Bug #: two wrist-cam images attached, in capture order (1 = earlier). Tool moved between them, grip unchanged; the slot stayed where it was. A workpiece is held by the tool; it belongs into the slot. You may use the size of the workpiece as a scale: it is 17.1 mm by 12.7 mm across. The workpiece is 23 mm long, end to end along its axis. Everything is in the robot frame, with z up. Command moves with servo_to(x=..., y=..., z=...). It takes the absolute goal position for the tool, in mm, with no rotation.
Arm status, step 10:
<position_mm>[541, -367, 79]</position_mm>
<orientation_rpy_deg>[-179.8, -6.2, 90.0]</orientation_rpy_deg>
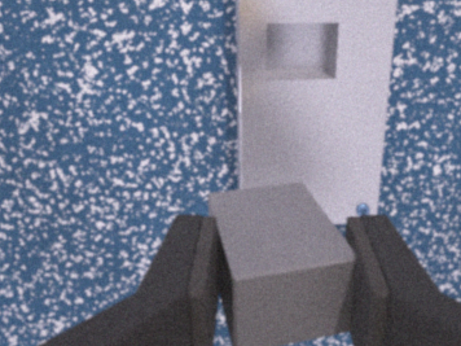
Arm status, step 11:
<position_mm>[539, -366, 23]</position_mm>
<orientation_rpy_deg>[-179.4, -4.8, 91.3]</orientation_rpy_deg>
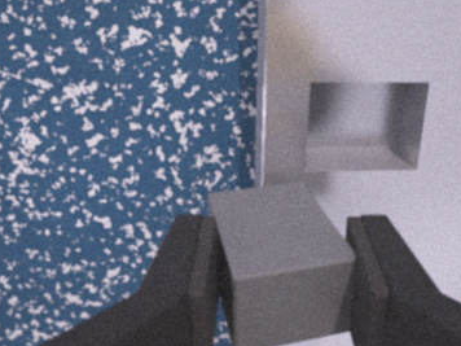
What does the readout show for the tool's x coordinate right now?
539 mm

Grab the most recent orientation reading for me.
[-179.4, -4.8, 91.3]

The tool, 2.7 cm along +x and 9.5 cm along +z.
servo_to(x=566, y=-366, z=118)
